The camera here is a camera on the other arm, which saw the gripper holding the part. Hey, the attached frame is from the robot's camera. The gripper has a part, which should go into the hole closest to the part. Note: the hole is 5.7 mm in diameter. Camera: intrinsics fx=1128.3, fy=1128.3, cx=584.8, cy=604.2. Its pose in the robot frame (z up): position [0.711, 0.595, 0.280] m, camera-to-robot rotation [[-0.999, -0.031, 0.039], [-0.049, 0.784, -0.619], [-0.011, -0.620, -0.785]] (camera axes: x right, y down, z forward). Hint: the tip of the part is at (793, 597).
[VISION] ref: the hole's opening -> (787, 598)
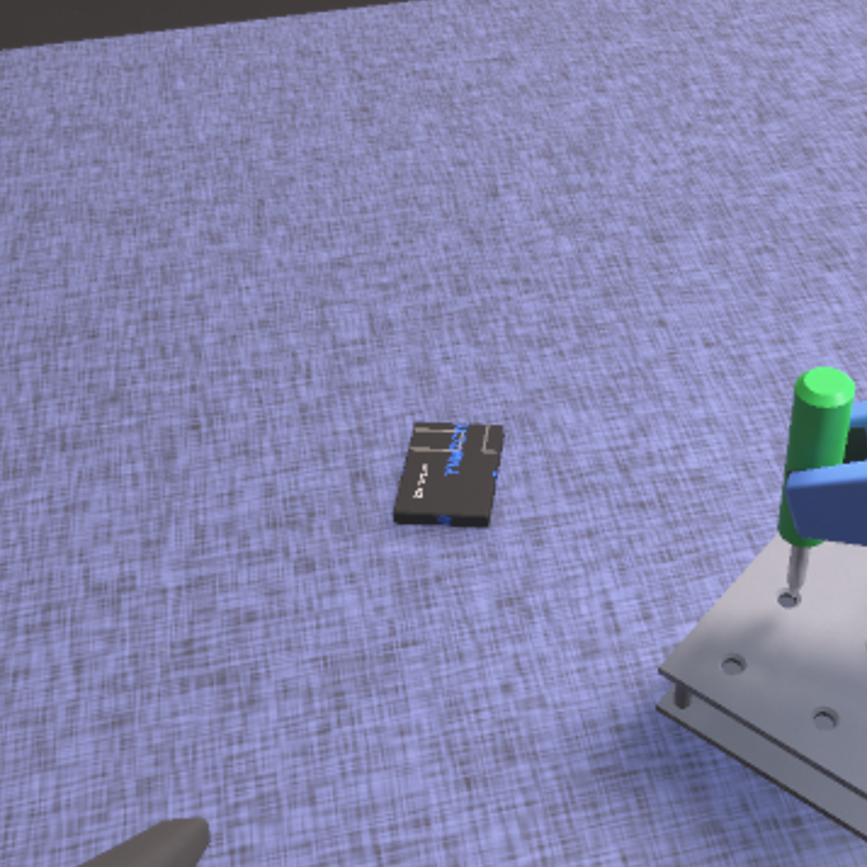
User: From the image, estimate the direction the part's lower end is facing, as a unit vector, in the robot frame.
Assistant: [-0.04, 0.01, -1.00]
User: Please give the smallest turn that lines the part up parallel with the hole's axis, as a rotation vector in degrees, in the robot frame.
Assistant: [0, -2, 0]
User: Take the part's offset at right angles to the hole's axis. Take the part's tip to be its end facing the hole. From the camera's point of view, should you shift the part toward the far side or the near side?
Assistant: The far side
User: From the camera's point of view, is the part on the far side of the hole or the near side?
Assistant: The near side
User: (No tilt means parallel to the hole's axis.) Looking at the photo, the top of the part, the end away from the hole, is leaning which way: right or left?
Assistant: left
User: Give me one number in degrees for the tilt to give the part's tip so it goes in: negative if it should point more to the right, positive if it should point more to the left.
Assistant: +2°
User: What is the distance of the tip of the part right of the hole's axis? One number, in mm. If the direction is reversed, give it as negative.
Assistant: 1.5
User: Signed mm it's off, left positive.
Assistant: -1.5 mm
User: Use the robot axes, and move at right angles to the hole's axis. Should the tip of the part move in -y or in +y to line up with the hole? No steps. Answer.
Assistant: -y
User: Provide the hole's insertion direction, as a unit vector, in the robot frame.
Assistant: [0.00, 0.00, -1.00]
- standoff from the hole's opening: 6.2 mm
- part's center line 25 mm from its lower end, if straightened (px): (805, 538)
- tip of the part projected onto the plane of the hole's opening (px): (790, 610)
